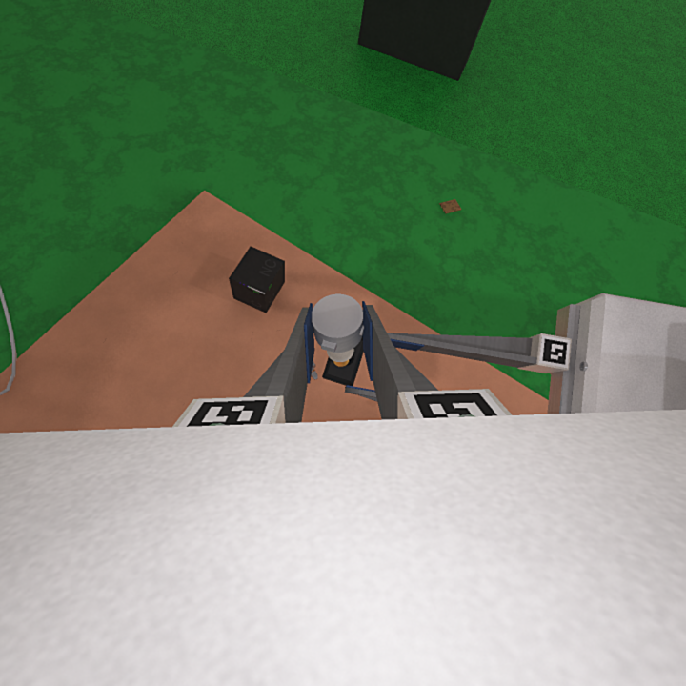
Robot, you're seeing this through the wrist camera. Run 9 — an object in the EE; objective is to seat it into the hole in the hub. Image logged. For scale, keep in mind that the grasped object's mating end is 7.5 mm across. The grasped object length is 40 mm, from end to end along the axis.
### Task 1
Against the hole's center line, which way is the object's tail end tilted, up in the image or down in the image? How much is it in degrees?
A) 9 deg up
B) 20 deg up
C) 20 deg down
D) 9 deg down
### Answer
B

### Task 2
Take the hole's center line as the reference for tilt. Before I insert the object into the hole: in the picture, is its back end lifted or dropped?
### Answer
Lifted

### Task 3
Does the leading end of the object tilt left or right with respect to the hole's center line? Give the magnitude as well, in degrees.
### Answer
right, 2 deg

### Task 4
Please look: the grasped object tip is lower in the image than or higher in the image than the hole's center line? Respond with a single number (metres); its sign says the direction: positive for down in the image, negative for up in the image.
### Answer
+0.004

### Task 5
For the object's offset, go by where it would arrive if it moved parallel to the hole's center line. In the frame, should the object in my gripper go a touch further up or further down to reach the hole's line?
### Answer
up

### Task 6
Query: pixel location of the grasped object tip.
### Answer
(341, 359)

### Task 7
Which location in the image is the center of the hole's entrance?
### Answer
(346, 357)

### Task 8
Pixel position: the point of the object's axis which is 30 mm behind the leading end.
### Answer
(338, 328)

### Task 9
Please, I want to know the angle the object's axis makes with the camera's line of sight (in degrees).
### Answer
26 deg

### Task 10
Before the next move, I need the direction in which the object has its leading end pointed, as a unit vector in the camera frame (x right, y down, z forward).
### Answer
[0.05, 0.48, 0.88]

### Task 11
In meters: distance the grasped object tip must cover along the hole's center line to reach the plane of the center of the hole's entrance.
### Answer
Can't tell exactly from nearly end-on: probably 0.009 to 0.032 m. A side view would help.

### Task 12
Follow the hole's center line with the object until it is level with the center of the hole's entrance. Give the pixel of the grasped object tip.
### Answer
(341, 364)
